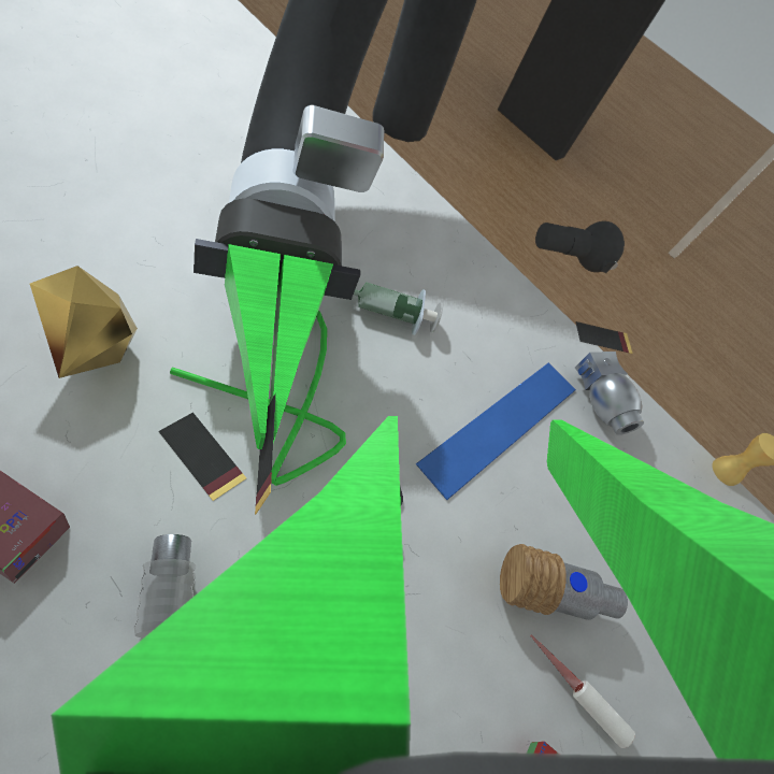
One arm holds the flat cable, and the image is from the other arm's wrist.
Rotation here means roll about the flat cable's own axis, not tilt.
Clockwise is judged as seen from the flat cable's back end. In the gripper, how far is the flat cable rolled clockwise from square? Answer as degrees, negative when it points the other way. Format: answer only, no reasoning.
-9

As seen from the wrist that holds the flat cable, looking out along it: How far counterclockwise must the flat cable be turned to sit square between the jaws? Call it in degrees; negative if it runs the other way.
-9

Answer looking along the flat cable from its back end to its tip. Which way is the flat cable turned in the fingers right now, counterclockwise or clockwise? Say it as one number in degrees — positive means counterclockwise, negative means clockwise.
+9

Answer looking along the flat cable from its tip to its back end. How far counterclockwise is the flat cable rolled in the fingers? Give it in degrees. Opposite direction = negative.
-9
